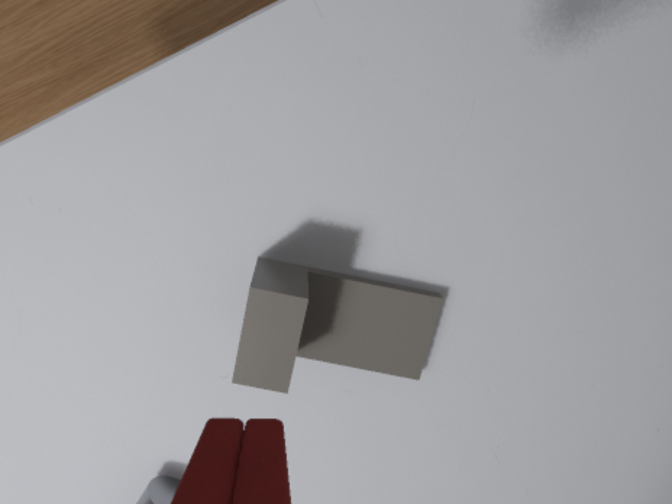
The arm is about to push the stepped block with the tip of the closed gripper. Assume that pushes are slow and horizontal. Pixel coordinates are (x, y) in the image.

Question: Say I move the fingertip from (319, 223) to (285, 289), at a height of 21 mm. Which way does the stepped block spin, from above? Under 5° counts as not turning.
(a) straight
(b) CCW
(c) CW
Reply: b
